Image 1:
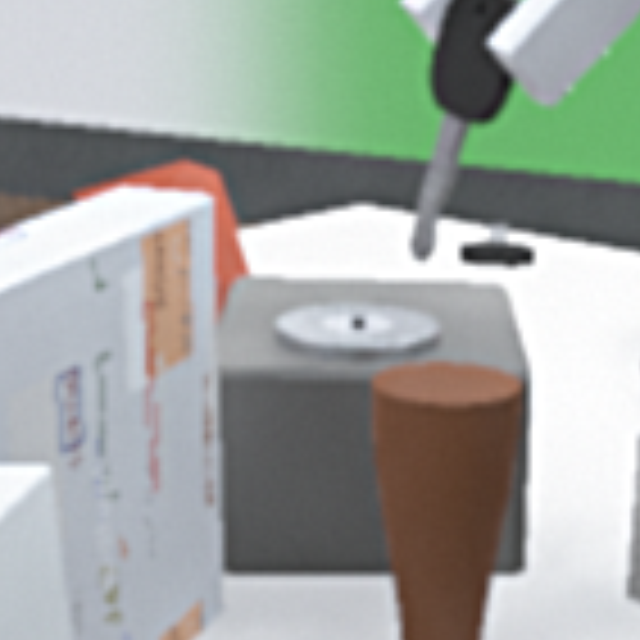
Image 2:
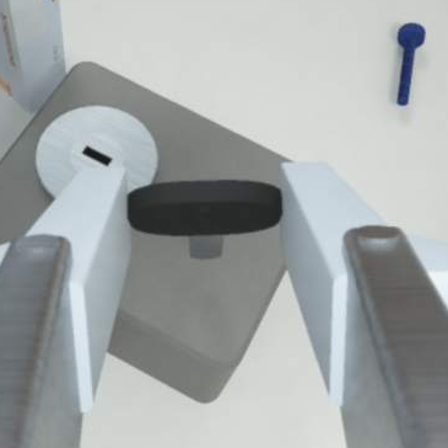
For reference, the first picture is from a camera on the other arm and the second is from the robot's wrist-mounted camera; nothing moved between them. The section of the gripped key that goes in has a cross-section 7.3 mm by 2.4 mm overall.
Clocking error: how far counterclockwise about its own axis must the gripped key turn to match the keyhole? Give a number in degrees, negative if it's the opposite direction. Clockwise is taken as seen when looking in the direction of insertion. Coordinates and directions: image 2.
-29

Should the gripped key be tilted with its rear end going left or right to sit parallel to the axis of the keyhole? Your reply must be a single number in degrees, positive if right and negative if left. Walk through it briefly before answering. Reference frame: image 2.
Leading end at (205, 254)
50 mm back along its center line: (204, 200)
If it were straight, that would be at (239, 138)
The difference has a component of 31.1 px left
At about 6.04 px/mm, that's 31.1 / 6.04 = 5.1 mm
Its rear end leans asin(5.1 / 50) = 6° that way, so its leading end points right
Answer: 6

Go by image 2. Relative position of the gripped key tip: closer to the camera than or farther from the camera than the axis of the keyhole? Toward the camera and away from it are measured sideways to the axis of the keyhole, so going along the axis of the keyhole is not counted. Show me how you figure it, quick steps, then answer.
Image 2: leading end at (205, 254), keyhole at (97, 156)
Image 1: leading end at (418, 261), keyhole at (358, 323)
Let g be the gap along the axis, d the offset away from image 2's camera, and s the offset to the right in image 2
s ≈ 28.0 mm
In image 2 it looks -23.1 mm out along the axis: 0.51 g + 0.85 d - 0.13 s = -23.1
In image 1 it looks 12.7 mm out along the axis: 0.97 g - 0.1 d + 0.22 s = 12.7
Solving: g = 4.1 mm, d = -25.4 mm
Answer: Closer

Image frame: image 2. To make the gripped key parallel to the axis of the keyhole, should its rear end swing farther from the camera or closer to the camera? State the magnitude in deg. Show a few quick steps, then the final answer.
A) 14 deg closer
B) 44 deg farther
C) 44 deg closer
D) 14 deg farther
If it were straight, the gripped key would be seen about 24° from end-on
It's seen about 10° from end-on
Its rear end leans 24 - 10 = 14° closer to the camera, so its leading end points farther from the camera
Answer: D

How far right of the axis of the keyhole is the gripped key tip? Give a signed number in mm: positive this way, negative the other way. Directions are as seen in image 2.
28.0

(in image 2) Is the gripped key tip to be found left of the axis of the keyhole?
No

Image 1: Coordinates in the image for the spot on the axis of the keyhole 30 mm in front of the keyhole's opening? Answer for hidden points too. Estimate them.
(358, 159)

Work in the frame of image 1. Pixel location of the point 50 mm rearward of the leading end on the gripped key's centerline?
(486, 16)

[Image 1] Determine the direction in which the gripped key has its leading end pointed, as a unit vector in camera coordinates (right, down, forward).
[-0.30, 0.89, 0.34]

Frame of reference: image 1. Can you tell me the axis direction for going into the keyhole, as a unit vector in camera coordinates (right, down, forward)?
[-0.05, 0.93, 0.38]

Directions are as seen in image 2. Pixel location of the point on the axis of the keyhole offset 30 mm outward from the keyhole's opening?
(94, 83)

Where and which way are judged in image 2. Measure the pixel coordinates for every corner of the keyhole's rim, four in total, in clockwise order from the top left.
(86, 145), (113, 159), (107, 166), (81, 153)

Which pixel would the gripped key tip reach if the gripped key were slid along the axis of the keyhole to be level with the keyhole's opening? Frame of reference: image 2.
(203, 261)

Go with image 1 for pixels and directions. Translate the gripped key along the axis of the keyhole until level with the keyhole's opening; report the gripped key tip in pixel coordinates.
(417, 281)

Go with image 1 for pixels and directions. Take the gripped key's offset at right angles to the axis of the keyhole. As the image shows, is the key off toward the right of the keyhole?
Yes

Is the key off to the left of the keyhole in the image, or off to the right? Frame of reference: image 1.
It's off to the right.
